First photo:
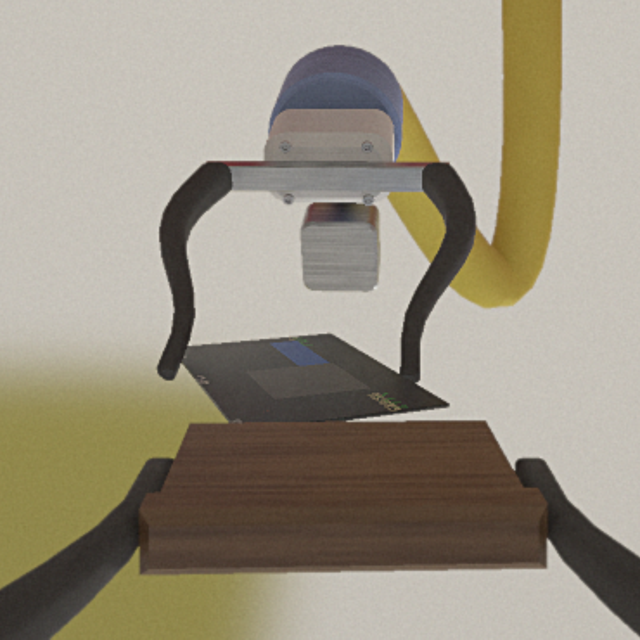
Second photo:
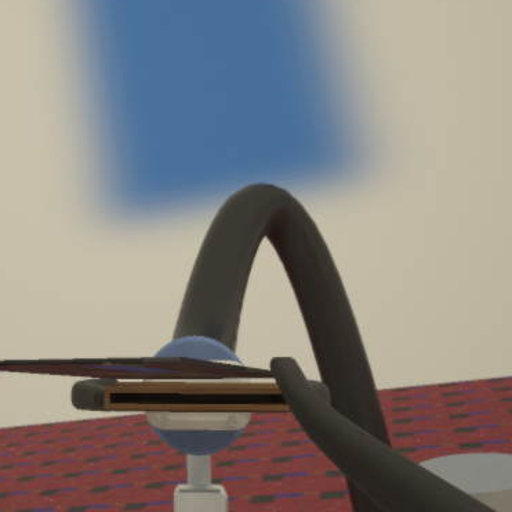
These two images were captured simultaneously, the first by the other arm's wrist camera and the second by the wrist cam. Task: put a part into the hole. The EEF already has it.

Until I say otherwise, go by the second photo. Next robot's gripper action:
Tilt the part's rear end 19 degrees right, pivoting on its tip. Shift the part 3 mm left and 6 mm down in the image. Then slide it straight in.

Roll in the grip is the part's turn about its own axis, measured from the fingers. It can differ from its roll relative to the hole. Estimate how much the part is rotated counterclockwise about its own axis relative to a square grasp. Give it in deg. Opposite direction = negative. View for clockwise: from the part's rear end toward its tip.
0
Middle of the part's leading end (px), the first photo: [349, 418]
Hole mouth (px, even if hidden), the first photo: [338, 438]
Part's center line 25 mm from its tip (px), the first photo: [314, 390]
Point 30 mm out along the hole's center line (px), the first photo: [335, 392]
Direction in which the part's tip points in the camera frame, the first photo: [0.36, -0.02, -0.93]
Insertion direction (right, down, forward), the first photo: [0.03, 0.00, -1.00]
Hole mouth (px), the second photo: [196, 398]
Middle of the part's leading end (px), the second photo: [205, 377]
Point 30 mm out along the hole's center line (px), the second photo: [194, 400]
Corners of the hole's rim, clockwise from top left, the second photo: [109, 393], [286, 393], [287, 404], [109, 403]
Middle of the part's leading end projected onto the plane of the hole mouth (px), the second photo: [206, 378]
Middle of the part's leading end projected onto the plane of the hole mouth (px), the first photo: [354, 467]
